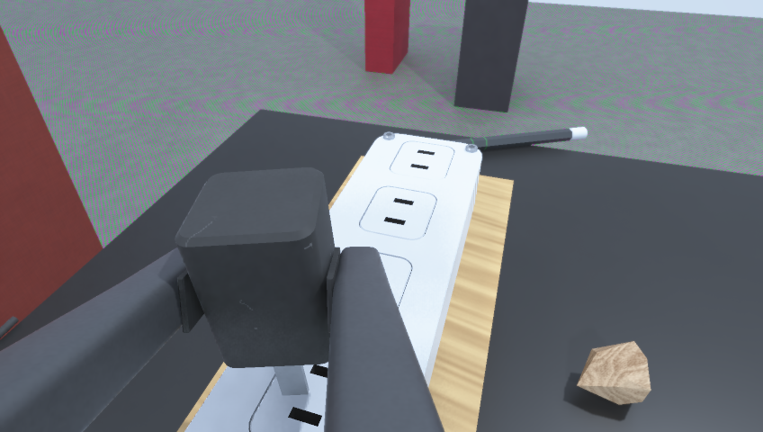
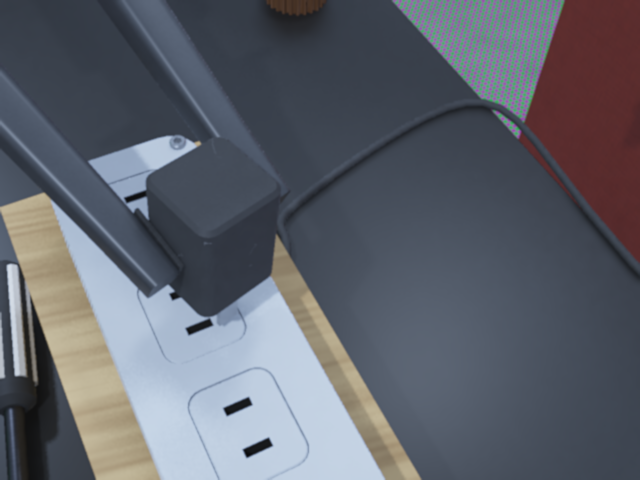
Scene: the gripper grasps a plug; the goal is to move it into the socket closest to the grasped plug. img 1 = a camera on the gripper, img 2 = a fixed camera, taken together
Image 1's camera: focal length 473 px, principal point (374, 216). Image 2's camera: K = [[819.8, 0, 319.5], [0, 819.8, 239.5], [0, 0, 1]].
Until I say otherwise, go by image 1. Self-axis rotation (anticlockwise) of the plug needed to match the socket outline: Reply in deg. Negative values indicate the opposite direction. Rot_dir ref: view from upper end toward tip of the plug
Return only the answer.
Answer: -17
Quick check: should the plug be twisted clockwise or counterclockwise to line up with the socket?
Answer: clockwise
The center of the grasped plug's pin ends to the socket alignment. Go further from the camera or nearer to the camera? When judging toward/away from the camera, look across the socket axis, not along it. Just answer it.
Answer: Nearer
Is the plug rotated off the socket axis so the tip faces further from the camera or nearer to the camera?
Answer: Nearer
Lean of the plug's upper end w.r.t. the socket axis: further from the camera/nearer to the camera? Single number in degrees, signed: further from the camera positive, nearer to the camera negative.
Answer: +3
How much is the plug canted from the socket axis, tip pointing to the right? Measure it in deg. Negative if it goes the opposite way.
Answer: +4
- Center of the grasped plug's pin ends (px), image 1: (299, 370)
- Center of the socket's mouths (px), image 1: (315, 393)
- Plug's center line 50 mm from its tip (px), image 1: (256, 207)
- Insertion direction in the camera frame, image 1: [0.00, 0.79, 0.61]
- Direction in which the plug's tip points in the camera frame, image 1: [0.07, 0.81, 0.58]
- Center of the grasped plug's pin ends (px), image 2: (212, 304)
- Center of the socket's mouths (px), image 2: (191, 309)
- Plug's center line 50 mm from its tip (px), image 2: (213, 187)
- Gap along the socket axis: 0.3 cm
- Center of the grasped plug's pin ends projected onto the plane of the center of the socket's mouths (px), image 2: (212, 310)
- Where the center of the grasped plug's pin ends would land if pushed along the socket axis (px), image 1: (300, 377)
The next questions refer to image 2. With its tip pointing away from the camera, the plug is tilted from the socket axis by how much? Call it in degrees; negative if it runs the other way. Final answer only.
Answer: -1
